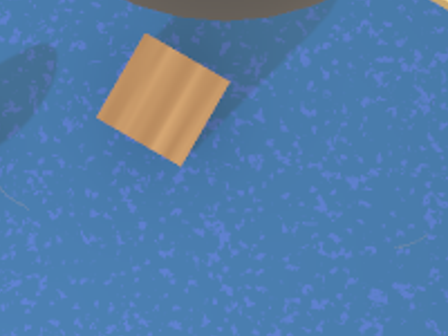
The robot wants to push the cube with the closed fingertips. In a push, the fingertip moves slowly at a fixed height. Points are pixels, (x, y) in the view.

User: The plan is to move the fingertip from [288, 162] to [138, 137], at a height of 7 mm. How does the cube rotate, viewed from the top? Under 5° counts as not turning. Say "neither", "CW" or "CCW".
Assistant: CW
